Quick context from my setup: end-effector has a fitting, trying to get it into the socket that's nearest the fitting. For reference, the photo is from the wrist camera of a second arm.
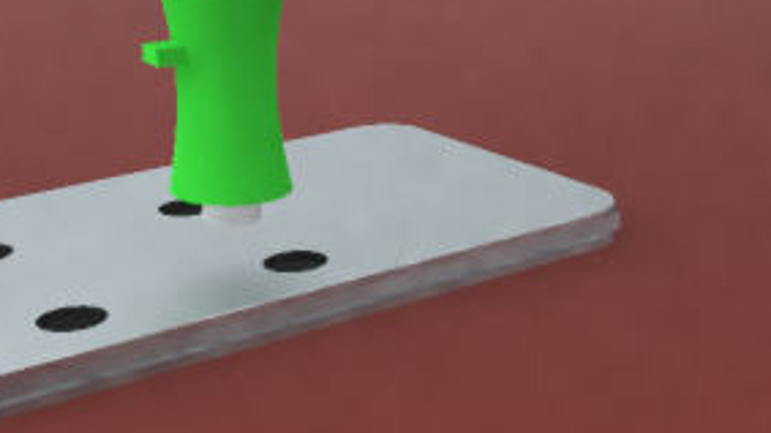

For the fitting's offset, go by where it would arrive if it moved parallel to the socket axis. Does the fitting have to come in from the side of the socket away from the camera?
Yes

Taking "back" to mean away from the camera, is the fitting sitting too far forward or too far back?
too far back

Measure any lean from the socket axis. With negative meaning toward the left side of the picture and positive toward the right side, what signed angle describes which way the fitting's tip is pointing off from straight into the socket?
-3°

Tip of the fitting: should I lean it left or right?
Right.

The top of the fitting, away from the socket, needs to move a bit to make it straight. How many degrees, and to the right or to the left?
3° to the left

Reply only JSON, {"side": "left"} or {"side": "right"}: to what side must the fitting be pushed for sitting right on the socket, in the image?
{"side": "right"}
